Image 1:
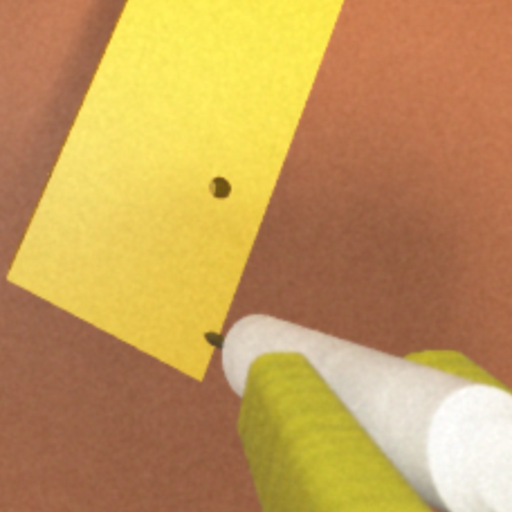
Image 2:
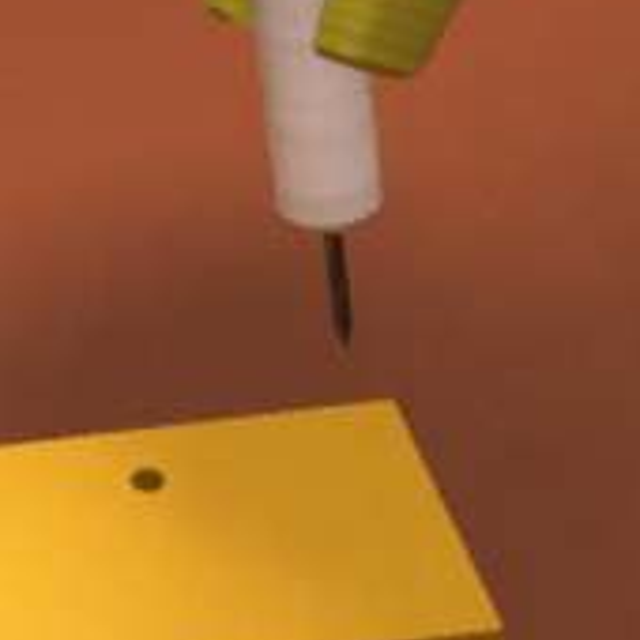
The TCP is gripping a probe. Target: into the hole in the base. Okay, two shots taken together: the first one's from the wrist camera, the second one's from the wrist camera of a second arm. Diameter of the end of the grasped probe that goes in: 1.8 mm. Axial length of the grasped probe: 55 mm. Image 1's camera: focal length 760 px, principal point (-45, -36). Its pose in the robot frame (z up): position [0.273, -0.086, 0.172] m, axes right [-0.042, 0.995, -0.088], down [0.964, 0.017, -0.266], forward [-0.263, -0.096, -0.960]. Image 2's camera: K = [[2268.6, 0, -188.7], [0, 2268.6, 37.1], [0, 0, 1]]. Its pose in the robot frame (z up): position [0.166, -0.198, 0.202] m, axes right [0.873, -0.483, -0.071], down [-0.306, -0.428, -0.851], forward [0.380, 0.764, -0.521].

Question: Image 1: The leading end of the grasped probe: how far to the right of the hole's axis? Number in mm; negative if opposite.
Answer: -7.1

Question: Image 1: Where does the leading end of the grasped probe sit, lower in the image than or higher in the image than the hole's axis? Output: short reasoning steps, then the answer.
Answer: Tip at (204, 334), hole at (220, 187)
Gap along the axis ≈ 12.7 mm
Pushed straight in, it lands at (186, 318)
Its miss has a component of 131.5 px toward the bottom of the picture
Scale that way ≈ 6.51 px/mm
Offset = 131.5 / 6.51 = 20.2 mm
So: lower

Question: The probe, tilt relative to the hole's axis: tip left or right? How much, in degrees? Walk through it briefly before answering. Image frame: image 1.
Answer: Tip at (204, 334)
50 mm back along its center line: (459, 446)
If it were straight, that would be at (342, 458)
The difference has a component of 124.9 px right
At about 12.77 px/mm, that's 124.9 / 12.77 = 9.8 mm
Its rear end leans asin(9.8 / 50) = 11° that way, so its tip points left
So: left, 11°

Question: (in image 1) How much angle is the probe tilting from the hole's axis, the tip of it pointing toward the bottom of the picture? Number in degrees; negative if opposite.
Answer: 1
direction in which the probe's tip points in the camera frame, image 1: [-0.11, 0.28, 0.95]
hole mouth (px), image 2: (147, 480)
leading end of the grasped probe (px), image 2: (346, 347)
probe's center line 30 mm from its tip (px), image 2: (316, 86)
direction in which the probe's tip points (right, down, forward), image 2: [0.19, 0.91, 0.37]
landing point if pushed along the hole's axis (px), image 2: (339, 441)

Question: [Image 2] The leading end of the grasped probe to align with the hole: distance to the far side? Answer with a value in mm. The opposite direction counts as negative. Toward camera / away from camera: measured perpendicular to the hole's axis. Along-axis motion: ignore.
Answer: -8.2
